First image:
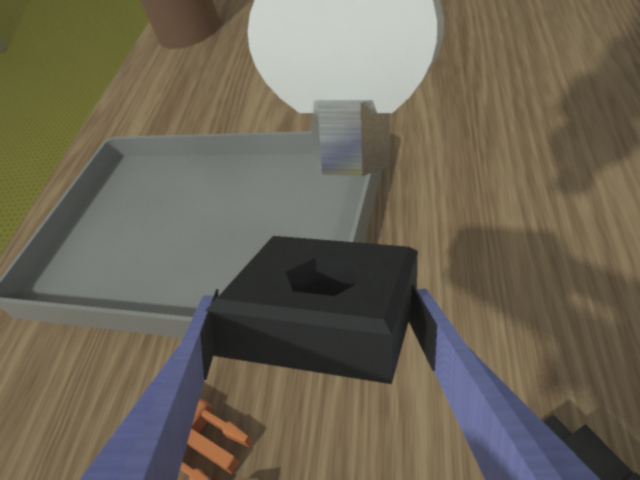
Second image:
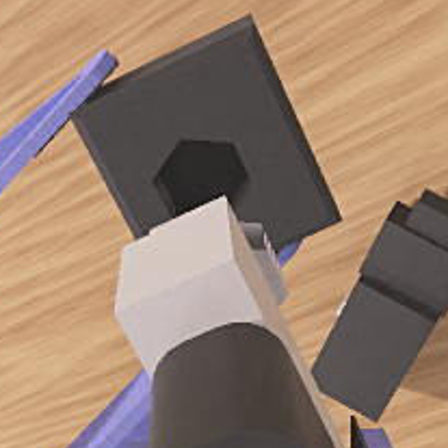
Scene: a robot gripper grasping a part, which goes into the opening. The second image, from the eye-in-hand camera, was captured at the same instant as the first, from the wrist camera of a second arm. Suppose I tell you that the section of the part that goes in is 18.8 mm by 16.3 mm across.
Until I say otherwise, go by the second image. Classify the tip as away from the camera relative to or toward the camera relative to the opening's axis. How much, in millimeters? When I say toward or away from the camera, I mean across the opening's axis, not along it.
Away, 7 mm
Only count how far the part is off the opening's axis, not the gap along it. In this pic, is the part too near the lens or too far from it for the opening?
Too far
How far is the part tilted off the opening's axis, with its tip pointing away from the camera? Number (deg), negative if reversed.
1
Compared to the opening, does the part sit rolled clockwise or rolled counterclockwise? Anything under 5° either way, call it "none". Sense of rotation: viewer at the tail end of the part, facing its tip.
none
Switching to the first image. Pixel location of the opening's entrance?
[324, 275]
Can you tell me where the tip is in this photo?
[351, 165]
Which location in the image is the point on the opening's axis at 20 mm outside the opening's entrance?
[320, 204]
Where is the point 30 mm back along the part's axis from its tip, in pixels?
[345, 31]
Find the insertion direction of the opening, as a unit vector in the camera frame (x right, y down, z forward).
[0.06, 0.91, 0.41]
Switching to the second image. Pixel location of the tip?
[231, 261]
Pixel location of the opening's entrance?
[203, 184]
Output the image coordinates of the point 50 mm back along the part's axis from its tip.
[245, 373]
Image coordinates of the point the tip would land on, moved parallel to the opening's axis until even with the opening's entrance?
[226, 212]
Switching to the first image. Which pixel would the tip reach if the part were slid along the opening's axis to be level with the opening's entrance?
[354, 275]
